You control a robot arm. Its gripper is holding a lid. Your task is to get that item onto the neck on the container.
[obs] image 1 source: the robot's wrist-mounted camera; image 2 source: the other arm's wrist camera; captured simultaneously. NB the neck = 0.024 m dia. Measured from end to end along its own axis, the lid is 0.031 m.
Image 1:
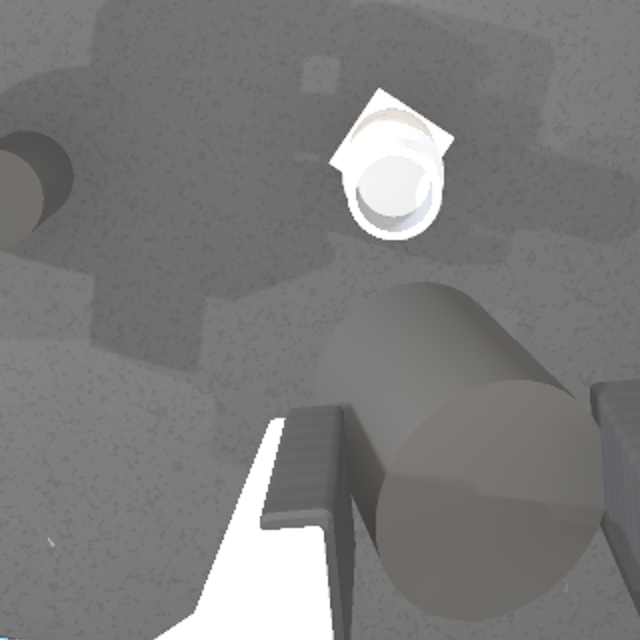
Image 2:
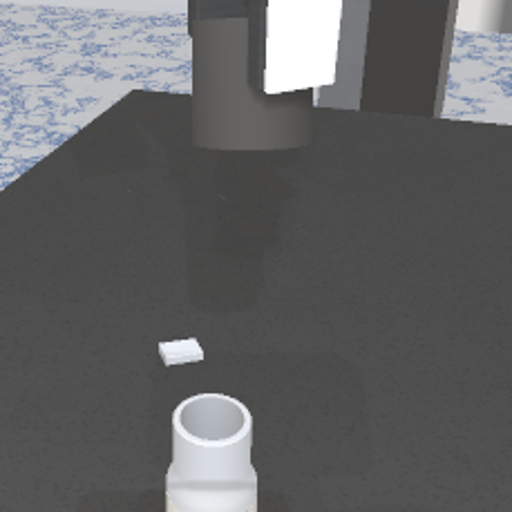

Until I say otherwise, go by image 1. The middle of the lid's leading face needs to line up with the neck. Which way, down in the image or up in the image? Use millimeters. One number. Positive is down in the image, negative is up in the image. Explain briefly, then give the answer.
Leading end at [410, 376], neck at [394, 193]
Gap along the axis ≈ 89.2 mm
Pushed straight on, it lands at [399, 235]
Its miss has a component of 41.3 px down in the image
Scale that way ≈ 3.91 px/mm
Offset = 41.3 / 3.91 = 10.6 mm
=> -10.6
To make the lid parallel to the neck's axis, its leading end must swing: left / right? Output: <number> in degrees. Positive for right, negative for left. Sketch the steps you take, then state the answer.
Leading end at [410, 376]
30 mm back along its center line: [492, 494]
If it were straight, that would be at [418, 479]
The difference has a component of 75.4 px right
At about 8.39 px/mm, that's 75.4 / 8.39 = 9.0 mm
Its rear end leans asin(9.0 / 30) = 17° that way, so its leading end points left
=> 17
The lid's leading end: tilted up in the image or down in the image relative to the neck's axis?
up
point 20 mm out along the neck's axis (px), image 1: [395, 210]
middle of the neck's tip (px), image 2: [212, 418]
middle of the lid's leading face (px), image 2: [251, 144]
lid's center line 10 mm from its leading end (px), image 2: [251, 105]
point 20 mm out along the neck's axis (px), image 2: [212, 366]
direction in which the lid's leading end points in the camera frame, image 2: [0.03, 0.98, 0.22]
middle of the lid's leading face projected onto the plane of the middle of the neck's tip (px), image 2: [243, 409]
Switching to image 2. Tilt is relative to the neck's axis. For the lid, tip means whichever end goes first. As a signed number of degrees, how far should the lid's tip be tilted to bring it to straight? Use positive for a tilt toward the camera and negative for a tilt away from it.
-18°
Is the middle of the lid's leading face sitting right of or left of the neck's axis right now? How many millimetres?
9.6 mm right
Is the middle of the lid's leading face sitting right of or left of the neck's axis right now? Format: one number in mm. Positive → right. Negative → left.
9.6
